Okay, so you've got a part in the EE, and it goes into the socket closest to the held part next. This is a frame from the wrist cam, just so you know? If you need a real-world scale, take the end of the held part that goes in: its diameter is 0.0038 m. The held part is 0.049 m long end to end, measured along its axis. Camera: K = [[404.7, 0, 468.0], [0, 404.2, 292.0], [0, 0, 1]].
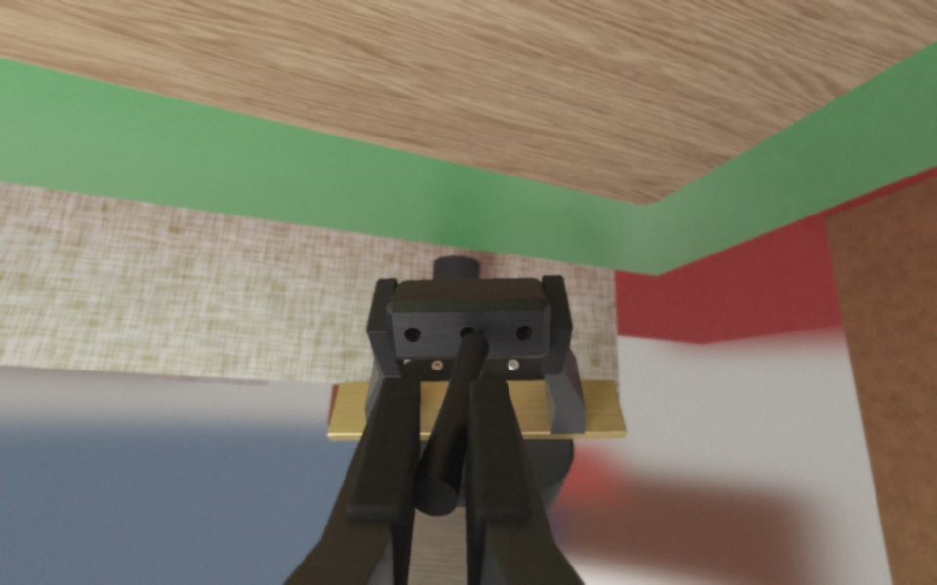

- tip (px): (477, 336)
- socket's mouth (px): (468, 334)
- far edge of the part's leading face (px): (477, 341)
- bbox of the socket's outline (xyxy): [459, 326, 476, 341]
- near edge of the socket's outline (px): (468, 326)
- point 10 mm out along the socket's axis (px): (467, 353)
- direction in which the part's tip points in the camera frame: [0.15, -0.36, 0.92]
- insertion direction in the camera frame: [0.03, -0.37, 0.93]
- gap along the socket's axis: 0.1 cm
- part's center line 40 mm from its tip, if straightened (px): (475, 452)
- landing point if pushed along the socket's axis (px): (477, 334)
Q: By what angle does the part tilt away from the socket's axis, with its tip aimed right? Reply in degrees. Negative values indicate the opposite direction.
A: 7
